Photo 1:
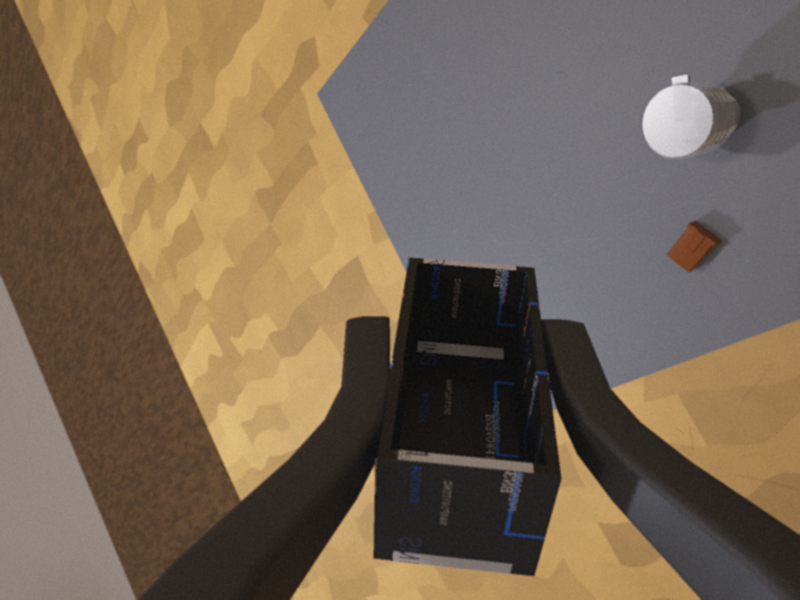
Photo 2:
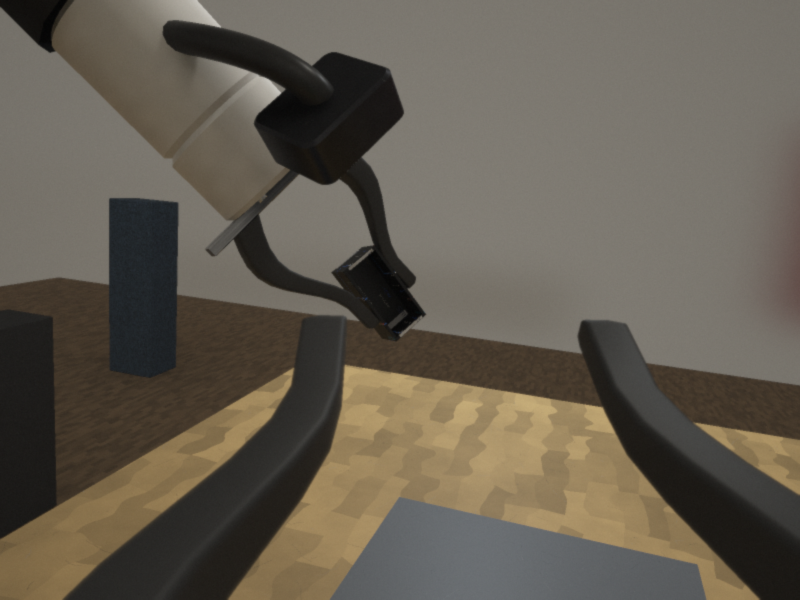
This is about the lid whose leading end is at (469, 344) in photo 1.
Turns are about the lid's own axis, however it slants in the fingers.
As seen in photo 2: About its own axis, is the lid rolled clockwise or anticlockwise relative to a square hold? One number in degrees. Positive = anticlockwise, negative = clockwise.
-7
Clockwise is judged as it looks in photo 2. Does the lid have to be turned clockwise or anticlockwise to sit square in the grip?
Anticlockwise
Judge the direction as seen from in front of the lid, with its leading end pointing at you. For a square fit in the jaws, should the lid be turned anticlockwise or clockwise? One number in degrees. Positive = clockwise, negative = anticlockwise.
-7
